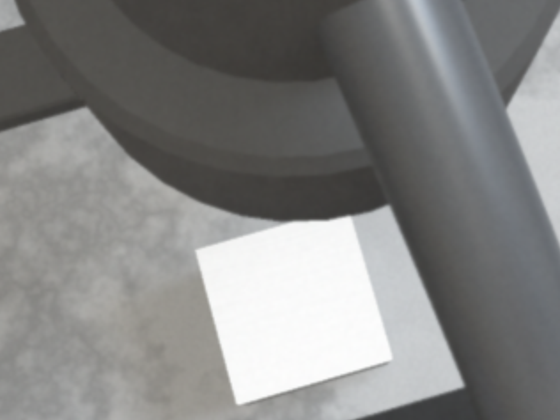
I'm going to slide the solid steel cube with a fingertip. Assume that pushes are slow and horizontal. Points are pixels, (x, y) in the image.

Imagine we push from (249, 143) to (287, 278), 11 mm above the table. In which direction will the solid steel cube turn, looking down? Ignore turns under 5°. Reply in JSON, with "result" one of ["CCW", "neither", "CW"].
{"result": "neither"}
